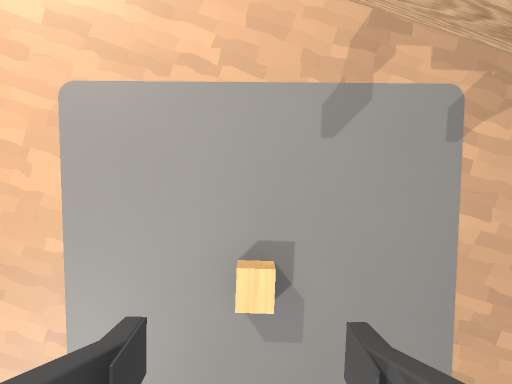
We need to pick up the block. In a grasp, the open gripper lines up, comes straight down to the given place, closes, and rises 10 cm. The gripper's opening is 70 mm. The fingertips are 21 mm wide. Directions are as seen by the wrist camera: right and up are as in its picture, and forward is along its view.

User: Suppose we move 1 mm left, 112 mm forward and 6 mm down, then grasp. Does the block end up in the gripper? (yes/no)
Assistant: yes
